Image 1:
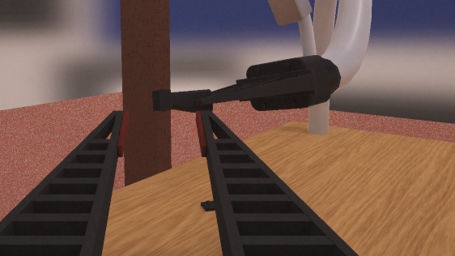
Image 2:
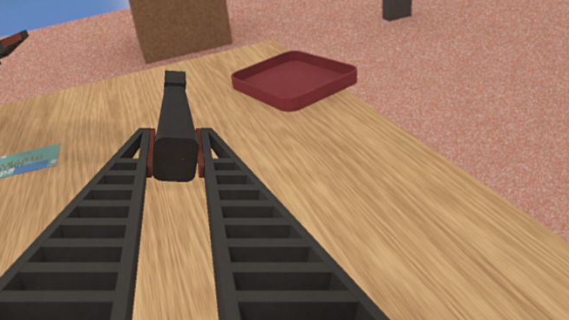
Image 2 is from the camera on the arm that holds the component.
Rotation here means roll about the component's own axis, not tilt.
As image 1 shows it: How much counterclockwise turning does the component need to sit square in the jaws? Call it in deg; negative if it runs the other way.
-4.3
